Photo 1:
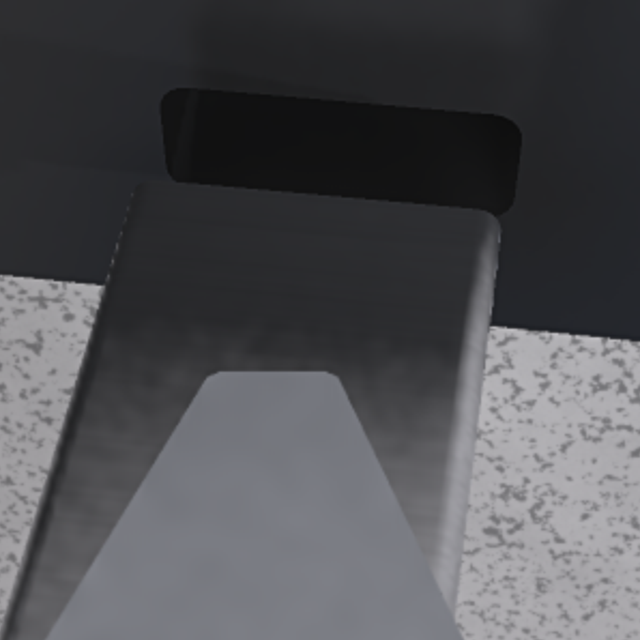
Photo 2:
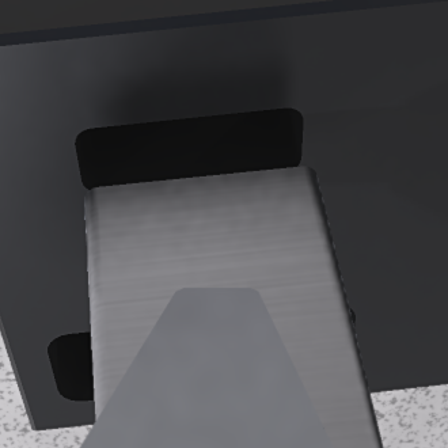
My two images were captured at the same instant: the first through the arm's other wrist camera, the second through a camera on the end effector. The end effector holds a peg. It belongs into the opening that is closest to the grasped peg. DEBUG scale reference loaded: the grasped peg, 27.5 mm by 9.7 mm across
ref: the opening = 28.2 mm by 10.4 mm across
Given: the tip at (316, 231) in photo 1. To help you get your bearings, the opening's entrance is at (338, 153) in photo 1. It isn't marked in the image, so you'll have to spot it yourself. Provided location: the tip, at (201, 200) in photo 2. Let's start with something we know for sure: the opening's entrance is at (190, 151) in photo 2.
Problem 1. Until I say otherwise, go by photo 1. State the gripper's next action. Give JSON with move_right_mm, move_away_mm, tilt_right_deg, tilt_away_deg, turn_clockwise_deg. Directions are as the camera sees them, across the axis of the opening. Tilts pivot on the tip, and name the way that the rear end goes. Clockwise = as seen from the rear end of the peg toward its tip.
{"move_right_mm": 0.3, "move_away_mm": -0.1, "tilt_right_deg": 0, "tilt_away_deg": 0, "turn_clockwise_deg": 0}
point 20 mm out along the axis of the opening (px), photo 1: (297, 341)
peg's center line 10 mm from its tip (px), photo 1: (296, 329)
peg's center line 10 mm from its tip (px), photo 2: (210, 261)
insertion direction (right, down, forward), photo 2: [-0.11, -0.82, 0.57]
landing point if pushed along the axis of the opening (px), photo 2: (193, 151)
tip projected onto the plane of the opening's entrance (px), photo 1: (333, 153)

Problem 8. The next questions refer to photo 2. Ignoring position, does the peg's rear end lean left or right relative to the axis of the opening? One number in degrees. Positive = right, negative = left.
-0.4

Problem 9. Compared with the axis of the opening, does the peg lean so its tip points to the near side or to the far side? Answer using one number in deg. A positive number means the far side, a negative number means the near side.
0.1
